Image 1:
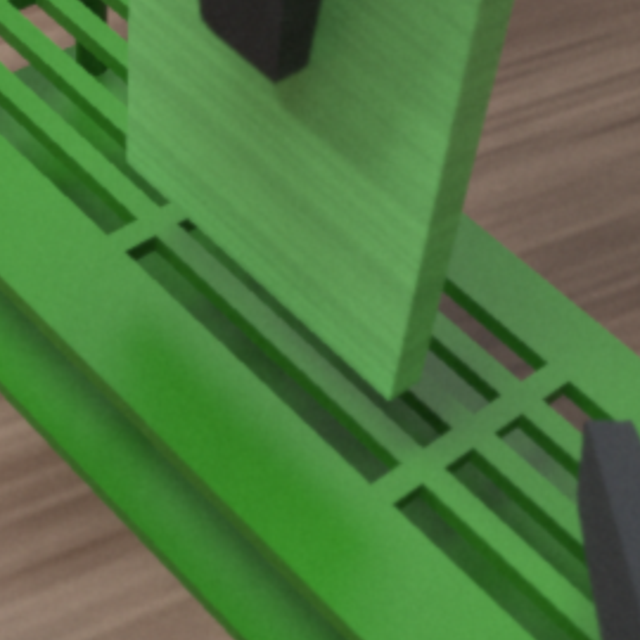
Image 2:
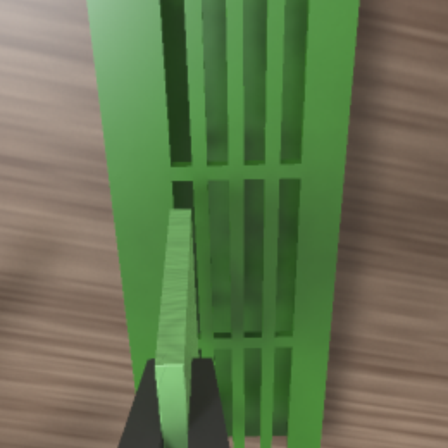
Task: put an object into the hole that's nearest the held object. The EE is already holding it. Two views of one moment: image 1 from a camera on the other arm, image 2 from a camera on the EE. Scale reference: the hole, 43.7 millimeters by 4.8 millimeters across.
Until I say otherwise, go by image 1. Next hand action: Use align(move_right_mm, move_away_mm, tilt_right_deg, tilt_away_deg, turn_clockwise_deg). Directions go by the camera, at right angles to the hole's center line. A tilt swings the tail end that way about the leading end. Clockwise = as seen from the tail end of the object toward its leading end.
align(0.0, -0.1, 0, 0, 0)
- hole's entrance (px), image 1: (257, 353)
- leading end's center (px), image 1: (267, 268)
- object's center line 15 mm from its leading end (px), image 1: (278, 164)
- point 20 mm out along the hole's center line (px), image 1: (271, 229)
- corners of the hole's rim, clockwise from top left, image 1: (124, 251), (155, 234), (402, 463), (371, 484)
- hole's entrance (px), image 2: (187, 266)
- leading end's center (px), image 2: (185, 296)
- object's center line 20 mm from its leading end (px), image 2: (183, 348)
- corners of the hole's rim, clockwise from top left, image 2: (171, 181), (192, 180), (200, 339), (182, 339)
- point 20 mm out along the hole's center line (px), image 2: (184, 311)
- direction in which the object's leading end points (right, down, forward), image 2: [-0.02, -0.63, 0.78]
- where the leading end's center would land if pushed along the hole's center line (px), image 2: (187, 266)
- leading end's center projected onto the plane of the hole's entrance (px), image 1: (257, 352)
